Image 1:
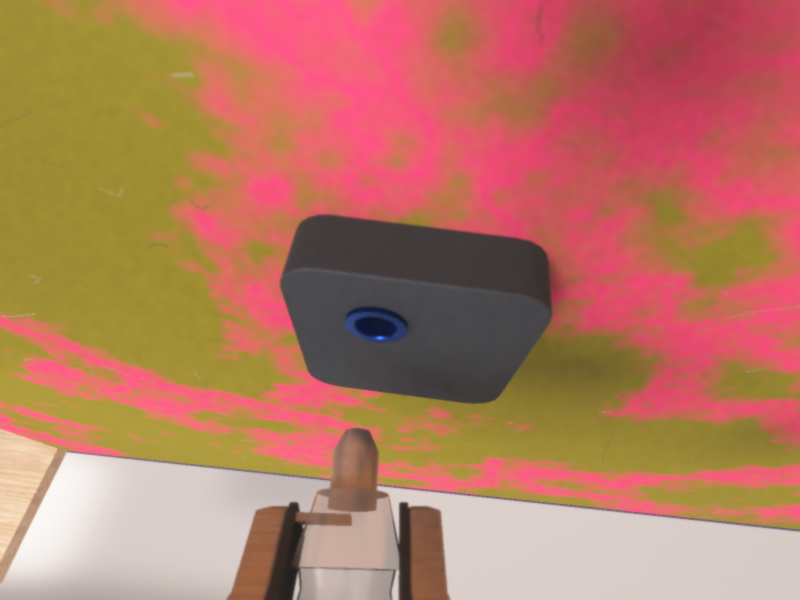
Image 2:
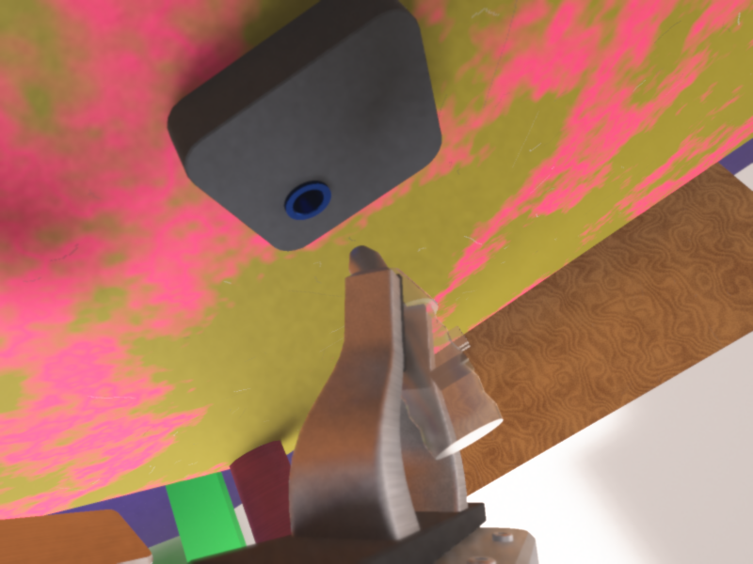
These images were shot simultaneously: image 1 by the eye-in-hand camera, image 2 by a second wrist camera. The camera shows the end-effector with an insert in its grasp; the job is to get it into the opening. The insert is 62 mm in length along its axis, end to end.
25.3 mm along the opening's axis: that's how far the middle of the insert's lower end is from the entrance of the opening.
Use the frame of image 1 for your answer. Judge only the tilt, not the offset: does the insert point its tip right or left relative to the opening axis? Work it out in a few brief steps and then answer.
Tip at (357, 431)
30 mm back along its center line: (346, 580)
If it were straight, that would be at (332, 578)
The difference has a component of 14.3 px right
At about 4.94 px/mm, that's 14.3 / 4.94 = 2.9 mm
Its tail end leans asin(2.9 / 30) = 6° that way, so its tip points left
=> left

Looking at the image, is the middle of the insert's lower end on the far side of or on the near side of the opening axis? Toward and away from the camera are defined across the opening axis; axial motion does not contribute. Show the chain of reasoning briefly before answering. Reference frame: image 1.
Image 1: tip at (357, 431), opening at (375, 328)
Image 2: tip at (358, 252), opening at (309, 202)
Let g be the gap along the axis, d the offset away from image 1's camera, and s the offset to the right in image 1
s ≈ -0.1 mm
In image 1 it looks 24.9 mm out along the axis: 0.89 g + 0.46 d = 24.9
In image 2 it looks 5.3 mm across the axis (right is positive): 1.0 d - 0.03 s = 5.3
Solving: g = 25.2 mm, d = 5.3 mm
=> far side
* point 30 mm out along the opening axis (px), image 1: (355, 446)
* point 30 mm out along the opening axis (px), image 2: (350, 272)
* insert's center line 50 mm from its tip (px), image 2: (443, 395)
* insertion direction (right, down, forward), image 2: [-0.48, -0.78, 0.40]
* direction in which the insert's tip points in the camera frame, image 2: [-0.45, -0.75, 0.48]
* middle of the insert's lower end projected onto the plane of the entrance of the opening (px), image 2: (322, 194)
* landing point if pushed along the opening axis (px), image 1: (373, 337)
